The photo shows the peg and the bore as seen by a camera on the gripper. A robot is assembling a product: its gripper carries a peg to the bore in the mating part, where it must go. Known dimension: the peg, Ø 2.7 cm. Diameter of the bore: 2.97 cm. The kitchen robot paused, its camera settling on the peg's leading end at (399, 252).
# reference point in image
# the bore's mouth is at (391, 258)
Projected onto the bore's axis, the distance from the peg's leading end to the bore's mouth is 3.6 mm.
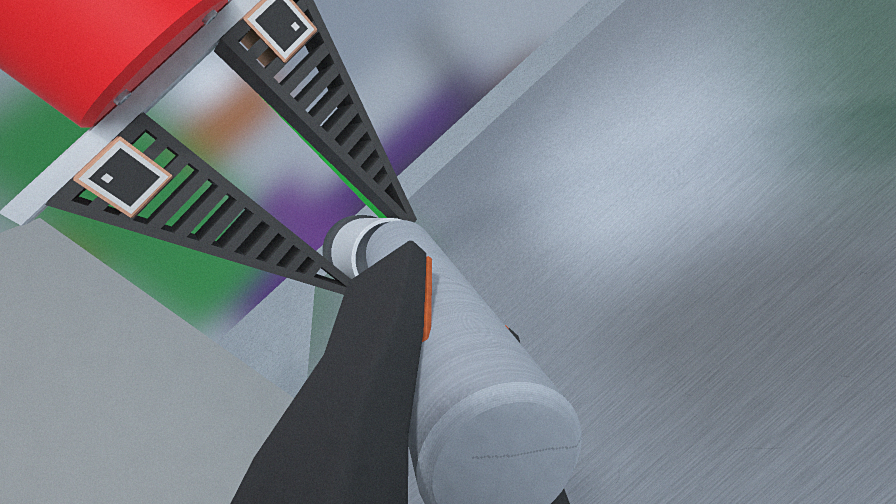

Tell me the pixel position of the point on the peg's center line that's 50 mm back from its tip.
(423, 299)
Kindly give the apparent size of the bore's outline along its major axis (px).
73 px
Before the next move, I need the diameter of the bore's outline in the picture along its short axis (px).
68 px
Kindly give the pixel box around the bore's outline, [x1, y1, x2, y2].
[355, 221, 424, 294]
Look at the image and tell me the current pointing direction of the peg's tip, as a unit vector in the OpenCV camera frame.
[-0.24, -0.28, 0.93]
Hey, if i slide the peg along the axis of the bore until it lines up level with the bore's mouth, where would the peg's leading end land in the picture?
(396, 251)
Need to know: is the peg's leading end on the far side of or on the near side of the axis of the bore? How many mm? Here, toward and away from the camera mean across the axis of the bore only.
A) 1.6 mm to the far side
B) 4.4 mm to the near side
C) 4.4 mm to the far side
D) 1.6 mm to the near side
A
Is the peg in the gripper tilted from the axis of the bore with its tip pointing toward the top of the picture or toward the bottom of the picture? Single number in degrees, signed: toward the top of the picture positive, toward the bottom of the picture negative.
15
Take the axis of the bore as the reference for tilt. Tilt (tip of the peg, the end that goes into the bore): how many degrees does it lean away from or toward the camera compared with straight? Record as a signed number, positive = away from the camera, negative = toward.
10°
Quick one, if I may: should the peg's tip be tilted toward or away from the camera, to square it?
Toward
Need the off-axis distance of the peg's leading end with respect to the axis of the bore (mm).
3.5 mm
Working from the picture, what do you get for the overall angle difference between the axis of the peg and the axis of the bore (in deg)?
18 degrees
